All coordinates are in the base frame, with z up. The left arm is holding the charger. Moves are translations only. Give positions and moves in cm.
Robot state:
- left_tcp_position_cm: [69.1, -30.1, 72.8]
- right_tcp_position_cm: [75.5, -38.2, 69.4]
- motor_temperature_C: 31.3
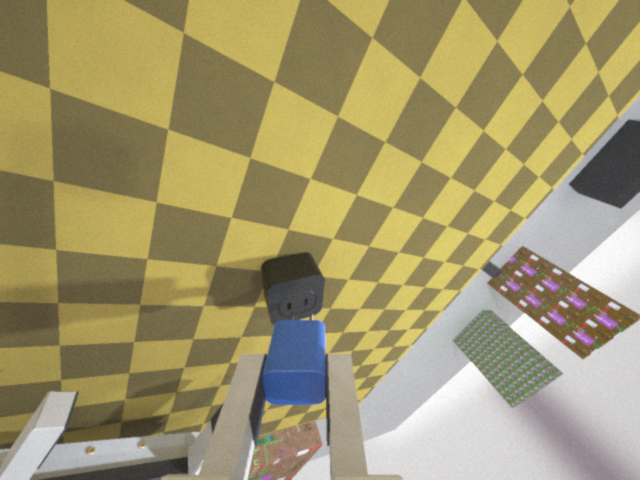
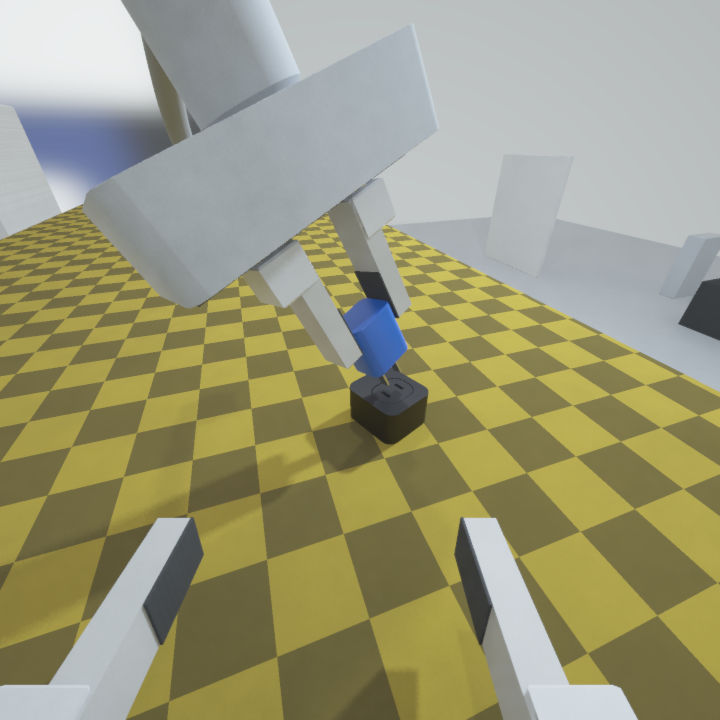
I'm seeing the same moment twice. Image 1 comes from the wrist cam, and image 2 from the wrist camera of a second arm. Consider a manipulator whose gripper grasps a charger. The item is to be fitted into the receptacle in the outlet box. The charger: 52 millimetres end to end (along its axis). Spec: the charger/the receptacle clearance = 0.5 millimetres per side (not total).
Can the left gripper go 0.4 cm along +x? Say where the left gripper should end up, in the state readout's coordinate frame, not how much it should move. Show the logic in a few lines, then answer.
Now at [69.1, -30.1, 72.8]
Move by [0.4, 0.0, 0.0]
x: 69.1 + 0.4 = 69.5
y: -30.1 + 0.0 = -30.1
z: 72.8 + 0.0 = 72.8
=> [69.5, -30.1, 72.8]
